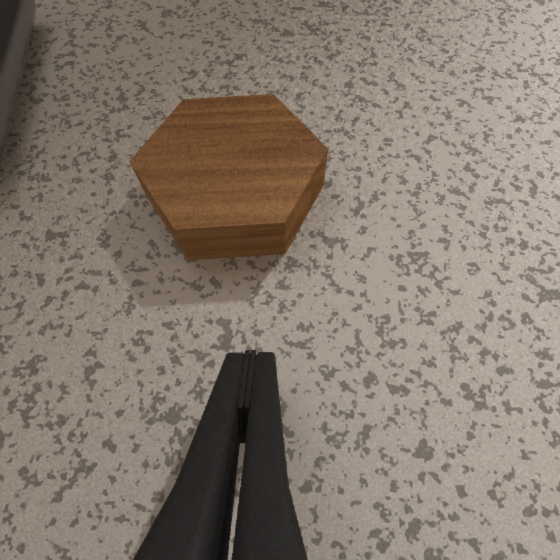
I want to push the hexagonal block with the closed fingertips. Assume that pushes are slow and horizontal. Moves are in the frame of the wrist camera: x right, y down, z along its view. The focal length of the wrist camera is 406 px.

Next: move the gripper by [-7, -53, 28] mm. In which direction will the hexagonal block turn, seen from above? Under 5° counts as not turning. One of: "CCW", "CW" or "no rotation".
no rotation

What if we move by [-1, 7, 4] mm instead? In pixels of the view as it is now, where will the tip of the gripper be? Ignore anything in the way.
[248, 388]

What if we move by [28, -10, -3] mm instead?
[349, 335]
